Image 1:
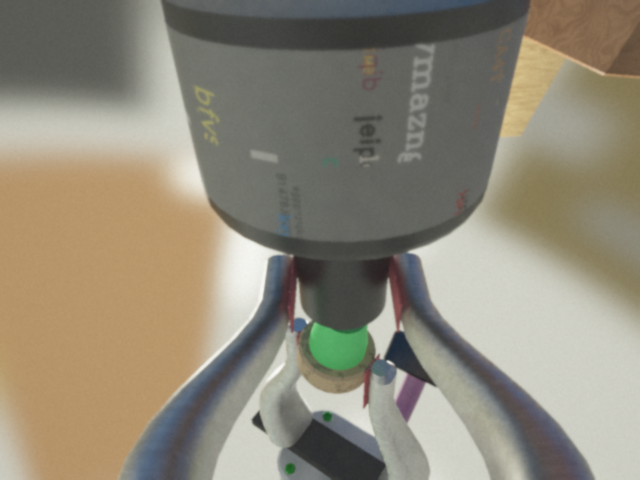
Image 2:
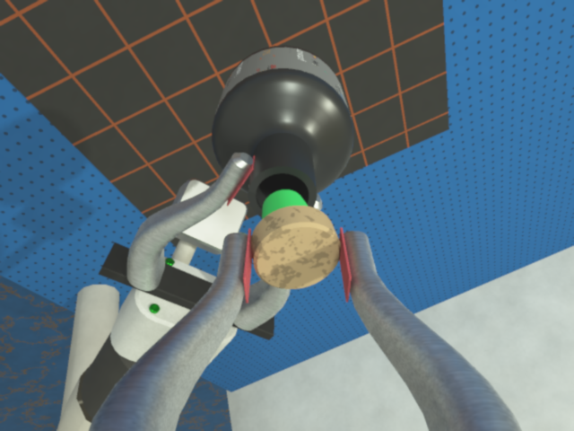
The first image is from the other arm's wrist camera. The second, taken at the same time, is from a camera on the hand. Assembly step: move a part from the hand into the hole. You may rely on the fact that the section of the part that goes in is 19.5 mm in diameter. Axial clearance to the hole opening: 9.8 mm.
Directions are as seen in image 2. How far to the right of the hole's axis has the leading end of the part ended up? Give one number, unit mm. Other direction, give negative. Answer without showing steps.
+0.4
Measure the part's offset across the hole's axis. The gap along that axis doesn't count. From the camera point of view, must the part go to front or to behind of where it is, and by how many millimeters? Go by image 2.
To behind, 1.9 mm
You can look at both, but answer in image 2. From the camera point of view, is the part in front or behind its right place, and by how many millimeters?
In front, 1.9 mm
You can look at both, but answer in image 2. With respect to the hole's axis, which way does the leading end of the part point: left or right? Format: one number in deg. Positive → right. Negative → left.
-10
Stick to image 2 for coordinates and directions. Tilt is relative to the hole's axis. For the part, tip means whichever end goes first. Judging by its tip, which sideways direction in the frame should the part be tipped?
Right
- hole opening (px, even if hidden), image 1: [342, 296]
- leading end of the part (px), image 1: [344, 314]
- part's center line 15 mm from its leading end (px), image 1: [338, 340]
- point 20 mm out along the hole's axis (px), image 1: [342, 339]
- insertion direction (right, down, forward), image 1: [-0.04, -0.78, -0.62]
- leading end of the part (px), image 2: [283, 207]
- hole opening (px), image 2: [282, 196]
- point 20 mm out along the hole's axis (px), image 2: [282, 229]
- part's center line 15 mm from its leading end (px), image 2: [290, 233]
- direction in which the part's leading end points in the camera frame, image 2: [-0.16, -0.60, 0.79]
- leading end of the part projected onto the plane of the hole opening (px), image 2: [283, 192]
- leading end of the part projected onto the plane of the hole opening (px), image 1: [344, 292]
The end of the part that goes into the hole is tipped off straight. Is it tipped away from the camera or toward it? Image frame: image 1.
toward
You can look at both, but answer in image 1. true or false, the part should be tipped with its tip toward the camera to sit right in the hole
false
